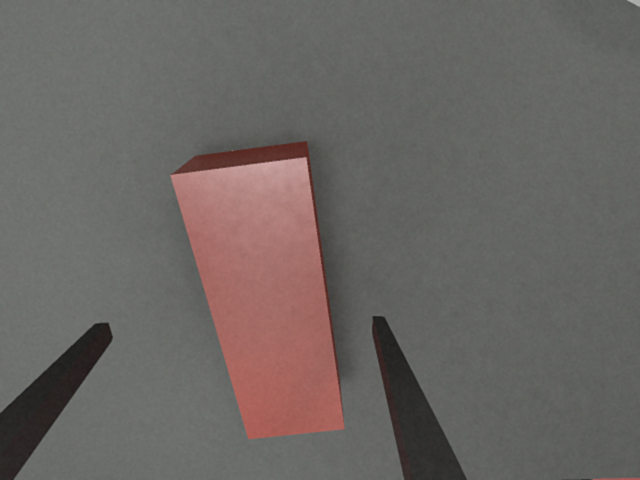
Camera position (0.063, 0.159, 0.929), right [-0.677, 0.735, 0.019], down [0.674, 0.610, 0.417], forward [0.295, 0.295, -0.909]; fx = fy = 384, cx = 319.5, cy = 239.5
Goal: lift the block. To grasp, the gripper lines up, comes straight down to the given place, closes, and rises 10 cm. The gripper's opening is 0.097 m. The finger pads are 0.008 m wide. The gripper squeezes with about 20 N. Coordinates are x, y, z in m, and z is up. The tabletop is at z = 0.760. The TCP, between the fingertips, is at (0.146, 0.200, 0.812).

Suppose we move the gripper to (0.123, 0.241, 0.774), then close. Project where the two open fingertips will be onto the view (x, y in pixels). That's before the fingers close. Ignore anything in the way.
(252, 296) and (455, 291)

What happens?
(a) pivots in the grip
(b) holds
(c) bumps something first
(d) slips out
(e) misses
c

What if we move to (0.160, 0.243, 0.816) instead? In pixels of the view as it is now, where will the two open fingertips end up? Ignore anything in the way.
(183, 413) and (422, 407)

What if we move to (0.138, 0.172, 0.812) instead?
(49, 271) and (332, 264)
